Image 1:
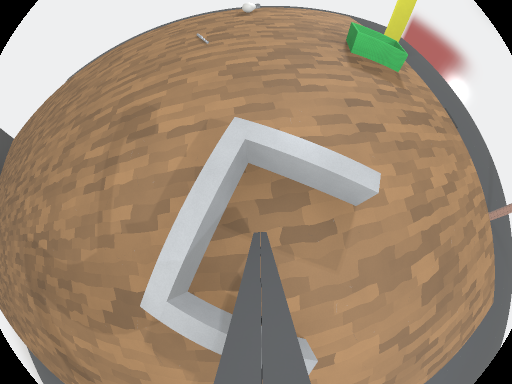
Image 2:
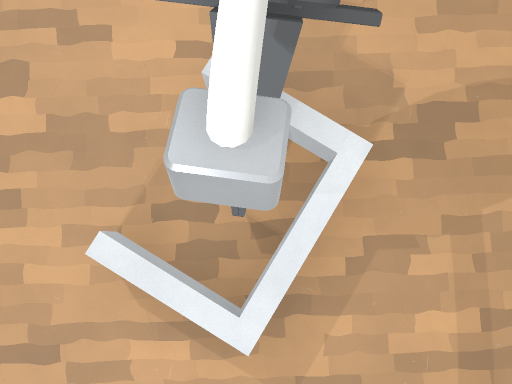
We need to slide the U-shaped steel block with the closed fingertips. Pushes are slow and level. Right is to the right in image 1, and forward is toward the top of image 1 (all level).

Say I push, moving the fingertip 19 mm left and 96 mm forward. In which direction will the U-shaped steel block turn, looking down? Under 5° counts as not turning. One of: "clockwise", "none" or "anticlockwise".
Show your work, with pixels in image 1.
The push goes from (260, 240) to (235, 112).
In image 1, it goes mostly up.
The center of mass is at (244, 237).
The push's line passes right of the center of mass.
Pushing up, right of the center of mass, turns it counterclockwise.
Answer: anticlockwise
